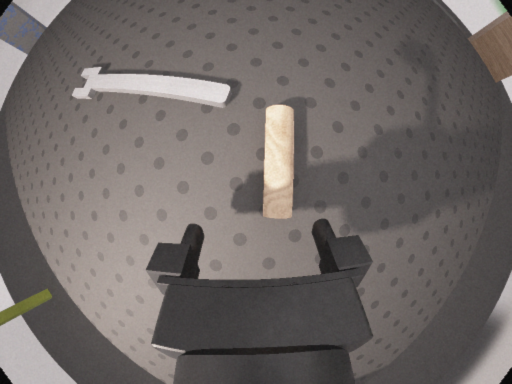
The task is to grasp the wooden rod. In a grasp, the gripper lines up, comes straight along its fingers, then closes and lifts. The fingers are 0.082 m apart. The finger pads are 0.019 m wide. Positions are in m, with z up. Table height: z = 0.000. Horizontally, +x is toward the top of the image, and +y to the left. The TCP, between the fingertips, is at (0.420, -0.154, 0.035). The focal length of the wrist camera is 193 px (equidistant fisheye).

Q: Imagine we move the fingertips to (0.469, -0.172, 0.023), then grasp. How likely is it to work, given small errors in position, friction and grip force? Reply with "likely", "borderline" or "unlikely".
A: borderline

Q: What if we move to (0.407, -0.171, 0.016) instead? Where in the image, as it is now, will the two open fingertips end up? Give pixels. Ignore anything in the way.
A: (229, 241) and (322, 236)

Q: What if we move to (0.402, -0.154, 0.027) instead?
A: (207, 249) and (307, 246)

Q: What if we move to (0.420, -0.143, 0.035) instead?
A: (190, 230) and (297, 227)

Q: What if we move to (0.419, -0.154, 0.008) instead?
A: (212, 226) and (303, 222)

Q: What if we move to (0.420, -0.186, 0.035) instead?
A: (245, 231) and (348, 225)

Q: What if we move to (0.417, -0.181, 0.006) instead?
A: (242, 227) and (330, 222)
